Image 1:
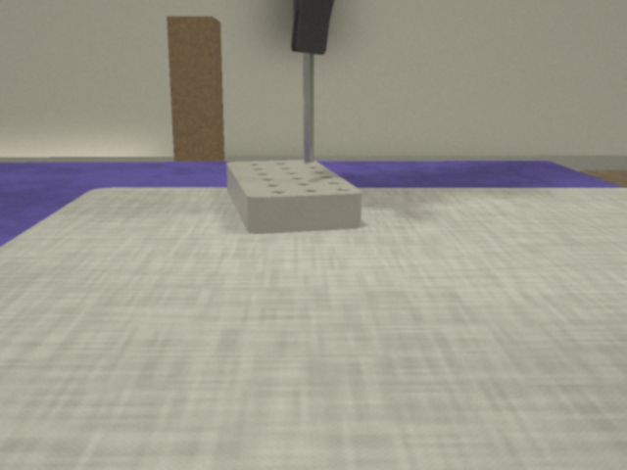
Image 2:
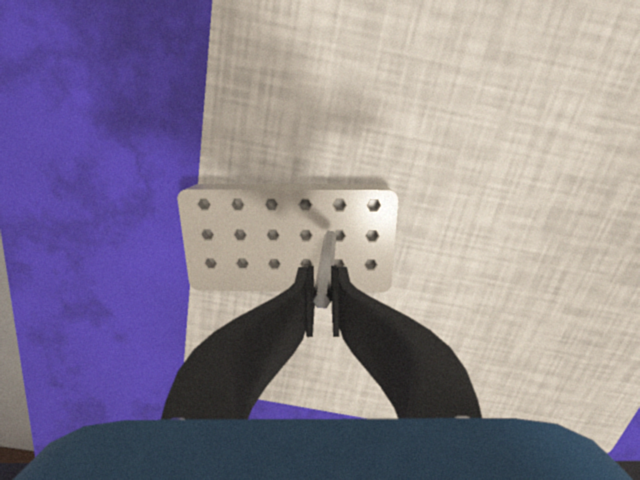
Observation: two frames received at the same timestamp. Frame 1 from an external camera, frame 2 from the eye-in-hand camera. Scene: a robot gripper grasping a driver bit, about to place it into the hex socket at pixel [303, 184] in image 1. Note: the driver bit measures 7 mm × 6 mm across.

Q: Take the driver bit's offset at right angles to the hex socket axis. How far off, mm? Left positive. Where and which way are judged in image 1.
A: -3 mm

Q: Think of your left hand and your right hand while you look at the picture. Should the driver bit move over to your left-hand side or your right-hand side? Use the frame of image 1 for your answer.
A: It should move over to the left-hand side.

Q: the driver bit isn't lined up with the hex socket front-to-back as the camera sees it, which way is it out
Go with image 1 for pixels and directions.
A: back, away from the camera

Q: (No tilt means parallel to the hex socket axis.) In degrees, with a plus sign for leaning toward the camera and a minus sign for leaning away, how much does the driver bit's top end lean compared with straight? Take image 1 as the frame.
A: -2°
